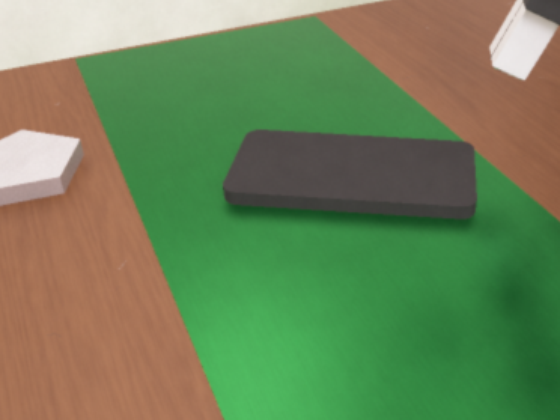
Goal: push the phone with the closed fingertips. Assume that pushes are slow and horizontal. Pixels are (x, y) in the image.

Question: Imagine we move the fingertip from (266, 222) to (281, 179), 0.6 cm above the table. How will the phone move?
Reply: It slides, and turns clockwise by about 20° (seen from above).
